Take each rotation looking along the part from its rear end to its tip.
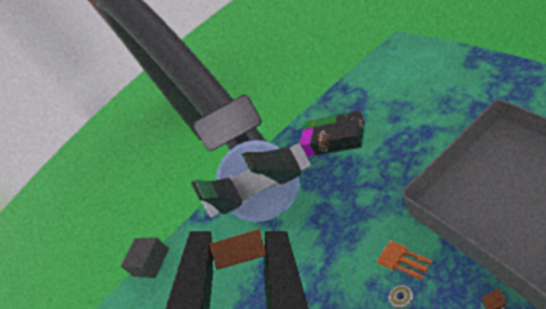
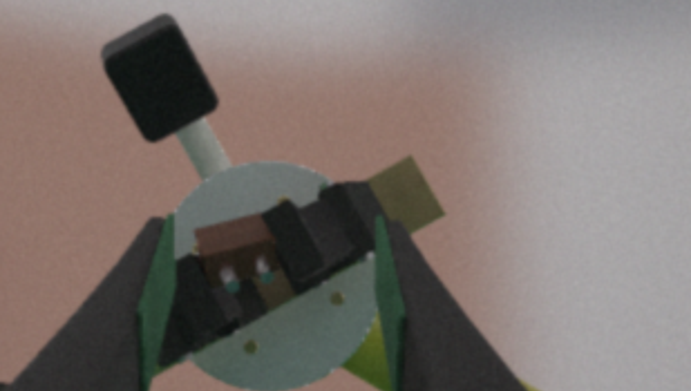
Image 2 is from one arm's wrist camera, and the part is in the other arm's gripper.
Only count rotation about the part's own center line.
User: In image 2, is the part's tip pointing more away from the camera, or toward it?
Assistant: Toward

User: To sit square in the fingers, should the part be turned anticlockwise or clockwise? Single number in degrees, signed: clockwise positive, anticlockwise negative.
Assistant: 16

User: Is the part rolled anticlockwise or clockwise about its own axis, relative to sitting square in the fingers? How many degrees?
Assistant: Anticlockwise, 16°
